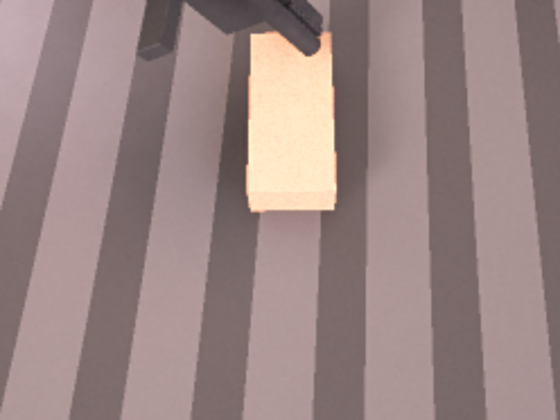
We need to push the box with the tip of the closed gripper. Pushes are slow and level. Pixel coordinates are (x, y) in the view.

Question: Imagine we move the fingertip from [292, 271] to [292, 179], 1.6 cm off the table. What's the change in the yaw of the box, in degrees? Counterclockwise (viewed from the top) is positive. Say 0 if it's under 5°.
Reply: 0

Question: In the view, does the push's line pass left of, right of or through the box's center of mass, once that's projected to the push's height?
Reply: Through it

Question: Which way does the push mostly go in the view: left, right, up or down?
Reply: up
